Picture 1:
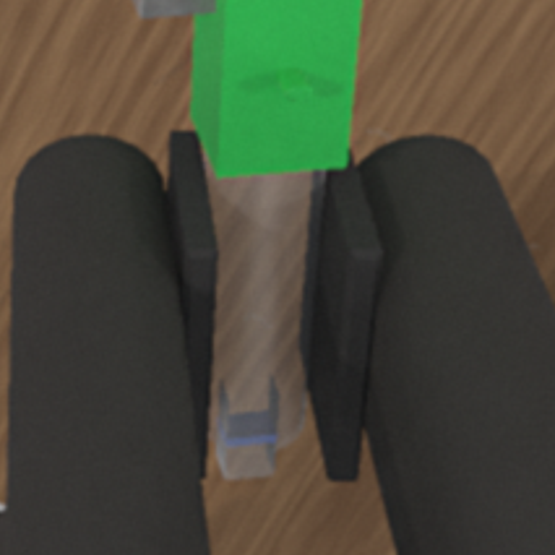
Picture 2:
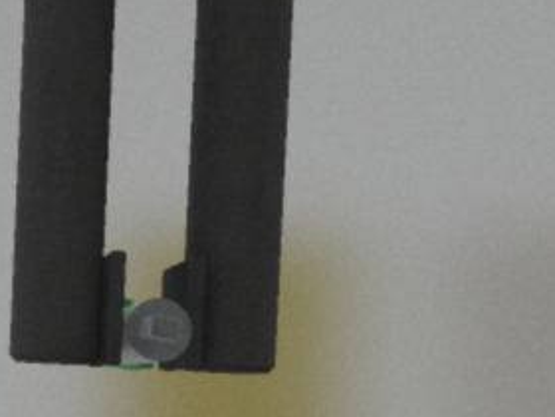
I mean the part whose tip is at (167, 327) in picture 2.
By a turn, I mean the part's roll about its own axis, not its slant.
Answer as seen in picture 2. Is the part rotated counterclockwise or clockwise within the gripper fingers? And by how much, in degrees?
9 deg clockwise
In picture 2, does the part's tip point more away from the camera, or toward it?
Toward
